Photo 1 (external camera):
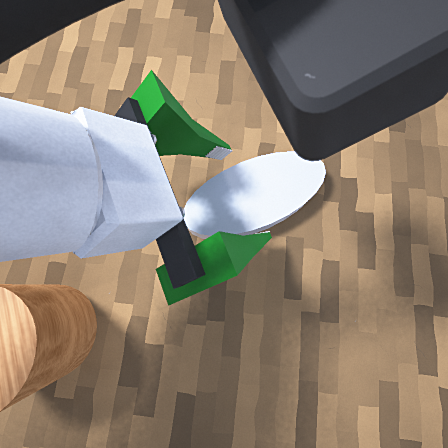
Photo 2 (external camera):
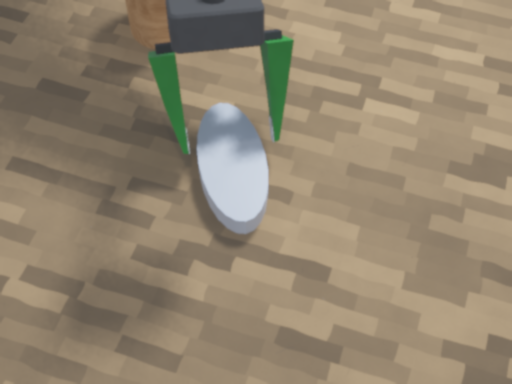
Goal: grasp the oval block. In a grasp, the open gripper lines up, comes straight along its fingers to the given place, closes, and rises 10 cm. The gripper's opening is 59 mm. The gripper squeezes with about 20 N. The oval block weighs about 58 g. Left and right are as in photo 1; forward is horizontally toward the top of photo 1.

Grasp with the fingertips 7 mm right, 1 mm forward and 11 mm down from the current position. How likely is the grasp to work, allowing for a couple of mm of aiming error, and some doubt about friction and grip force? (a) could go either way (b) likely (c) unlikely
b
